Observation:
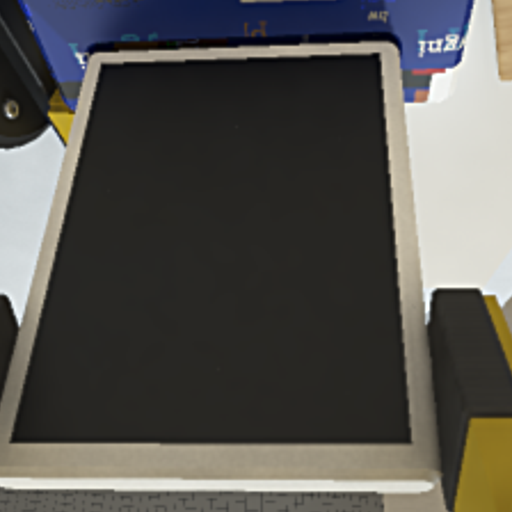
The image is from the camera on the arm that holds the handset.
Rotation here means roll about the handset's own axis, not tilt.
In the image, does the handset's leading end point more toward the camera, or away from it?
Away
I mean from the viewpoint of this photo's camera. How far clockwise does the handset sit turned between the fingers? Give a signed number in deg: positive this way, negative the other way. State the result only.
0
